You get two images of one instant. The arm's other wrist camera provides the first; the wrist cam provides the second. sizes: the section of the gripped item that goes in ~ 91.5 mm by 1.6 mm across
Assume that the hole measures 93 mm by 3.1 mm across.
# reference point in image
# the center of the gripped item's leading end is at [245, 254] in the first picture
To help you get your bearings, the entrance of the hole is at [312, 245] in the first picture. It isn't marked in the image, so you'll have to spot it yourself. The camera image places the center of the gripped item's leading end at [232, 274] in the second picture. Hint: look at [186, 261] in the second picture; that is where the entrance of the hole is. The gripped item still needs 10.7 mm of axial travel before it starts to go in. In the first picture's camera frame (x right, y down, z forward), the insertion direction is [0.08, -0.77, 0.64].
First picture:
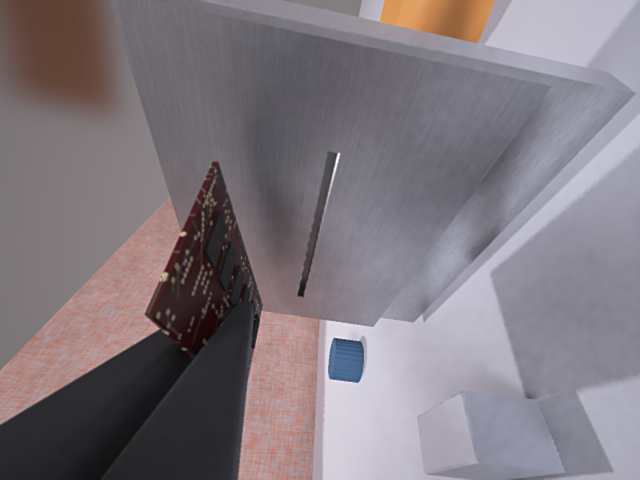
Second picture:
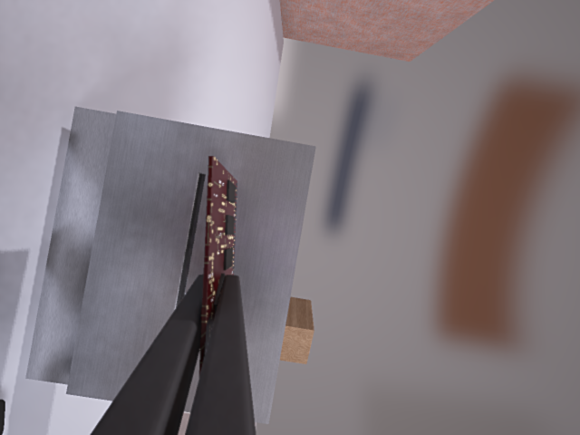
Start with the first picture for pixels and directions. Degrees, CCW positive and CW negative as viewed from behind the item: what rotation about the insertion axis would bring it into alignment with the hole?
-8°
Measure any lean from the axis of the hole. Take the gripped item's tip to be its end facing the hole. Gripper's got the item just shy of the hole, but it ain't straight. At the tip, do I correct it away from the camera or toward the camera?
Away
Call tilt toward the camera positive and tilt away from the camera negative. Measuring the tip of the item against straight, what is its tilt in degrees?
+2°
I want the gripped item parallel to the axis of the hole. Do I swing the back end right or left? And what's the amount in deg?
left, 1°
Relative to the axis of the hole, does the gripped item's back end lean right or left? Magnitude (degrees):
right, 1°
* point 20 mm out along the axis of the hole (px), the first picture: [307, 285]
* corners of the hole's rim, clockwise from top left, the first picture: [327, 155], [337, 156], [303, 296], [297, 295]
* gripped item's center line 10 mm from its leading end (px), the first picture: [239, 276]
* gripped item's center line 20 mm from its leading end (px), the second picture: [222, 282]
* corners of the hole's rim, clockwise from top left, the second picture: [198, 174], [204, 175], [174, 349], [168, 348]
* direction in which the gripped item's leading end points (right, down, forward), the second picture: [-0.02, 0.05, 1.00]
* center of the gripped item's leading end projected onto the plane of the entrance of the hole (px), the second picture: [235, 270]
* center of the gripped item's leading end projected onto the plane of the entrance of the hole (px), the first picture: [251, 234]
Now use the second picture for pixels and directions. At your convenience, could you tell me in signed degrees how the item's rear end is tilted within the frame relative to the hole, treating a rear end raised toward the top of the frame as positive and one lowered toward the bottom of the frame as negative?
+2°
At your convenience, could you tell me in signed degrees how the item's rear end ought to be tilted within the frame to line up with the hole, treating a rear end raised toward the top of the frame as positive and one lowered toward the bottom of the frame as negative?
-2°
